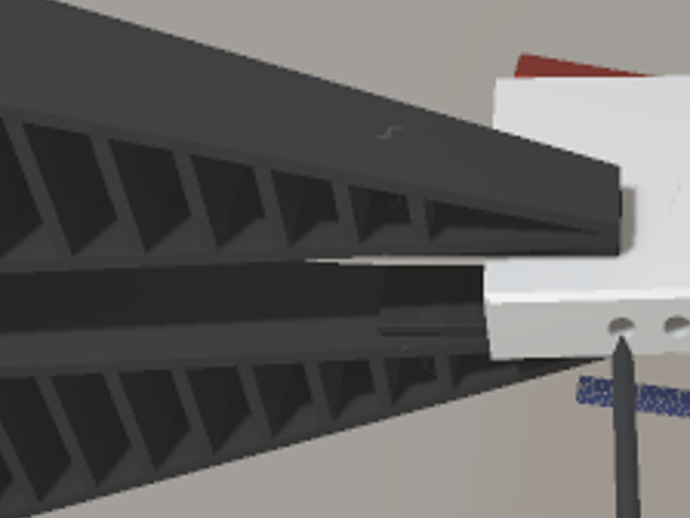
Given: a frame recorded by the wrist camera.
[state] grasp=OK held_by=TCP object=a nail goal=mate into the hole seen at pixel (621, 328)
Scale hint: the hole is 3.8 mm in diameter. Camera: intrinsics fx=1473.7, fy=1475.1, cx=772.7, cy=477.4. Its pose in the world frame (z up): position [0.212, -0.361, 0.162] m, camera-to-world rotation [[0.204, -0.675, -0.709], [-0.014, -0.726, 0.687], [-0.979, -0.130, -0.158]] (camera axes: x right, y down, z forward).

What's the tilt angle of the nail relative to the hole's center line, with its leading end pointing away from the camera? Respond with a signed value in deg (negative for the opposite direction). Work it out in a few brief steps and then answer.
If it were straight, the nail would be seen about 42° from end-on
It's seen about 42° from end-on
Its back end leans 42 - 42 = 0°
So: 0
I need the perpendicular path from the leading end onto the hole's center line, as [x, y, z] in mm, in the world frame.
[-20.4, 0.3, -3.3]
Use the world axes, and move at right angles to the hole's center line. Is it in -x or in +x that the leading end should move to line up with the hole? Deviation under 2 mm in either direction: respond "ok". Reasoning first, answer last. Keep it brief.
Move right ≈ 0.0 mm, along [0.16, 0.08, -0.98]
Move away from the camera ≈ 20.6 mm, along [-0.99, 0.01, -0.16]
x: 0.0 × 0.16 + 20.6 × -0.99 = -20.4 mm
So: -x
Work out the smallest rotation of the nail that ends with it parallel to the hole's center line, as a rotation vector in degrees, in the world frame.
[0, 0, 0]
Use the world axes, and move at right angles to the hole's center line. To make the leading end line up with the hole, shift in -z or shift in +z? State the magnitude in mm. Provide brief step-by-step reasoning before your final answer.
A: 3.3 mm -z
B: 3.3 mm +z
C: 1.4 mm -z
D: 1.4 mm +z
Move right ≈ 0.0 mm, along [0.16, 0.08, -0.98]
Move away from the camera ≈ 20.6 mm, along [-0.99, 0.01, -0.16]
z: 0.0 × -0.98 + 20.6 × -0.16 = -3.3 mm
So: A
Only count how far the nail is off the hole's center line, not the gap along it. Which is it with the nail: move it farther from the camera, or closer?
Move it farther from the camera, 20.6 mm.
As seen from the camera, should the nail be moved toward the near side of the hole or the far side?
far
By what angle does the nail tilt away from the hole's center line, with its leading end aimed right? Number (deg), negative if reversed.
0
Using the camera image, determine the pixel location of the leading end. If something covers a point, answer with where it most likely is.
(621, 335)
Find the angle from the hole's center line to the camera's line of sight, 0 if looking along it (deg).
42
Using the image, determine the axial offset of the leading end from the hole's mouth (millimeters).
24.6
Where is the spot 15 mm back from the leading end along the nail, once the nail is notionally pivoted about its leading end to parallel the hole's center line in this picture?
(625, 429)
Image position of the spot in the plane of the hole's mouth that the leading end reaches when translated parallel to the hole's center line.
(616, 204)
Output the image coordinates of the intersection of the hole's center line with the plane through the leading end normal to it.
(626, 460)
